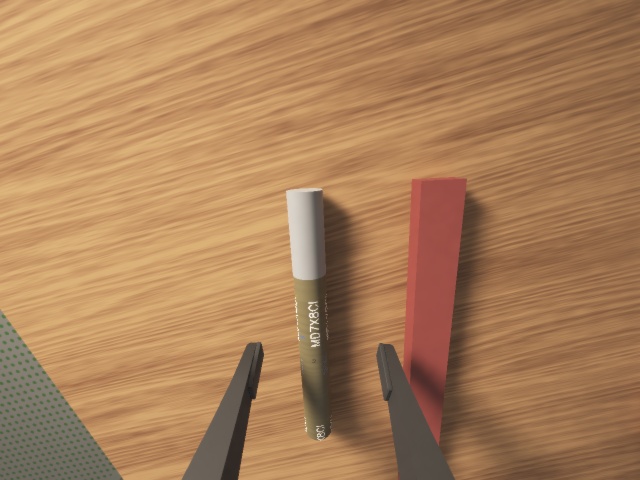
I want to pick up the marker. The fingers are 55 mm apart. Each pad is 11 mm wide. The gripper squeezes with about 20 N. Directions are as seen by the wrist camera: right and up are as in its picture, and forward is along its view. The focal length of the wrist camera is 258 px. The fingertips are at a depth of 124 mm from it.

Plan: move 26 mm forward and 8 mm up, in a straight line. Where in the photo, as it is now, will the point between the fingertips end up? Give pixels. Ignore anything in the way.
(320, 316)

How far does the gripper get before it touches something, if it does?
About 19 mm

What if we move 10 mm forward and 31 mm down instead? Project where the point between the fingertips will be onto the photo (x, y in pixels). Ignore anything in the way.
(320, 399)
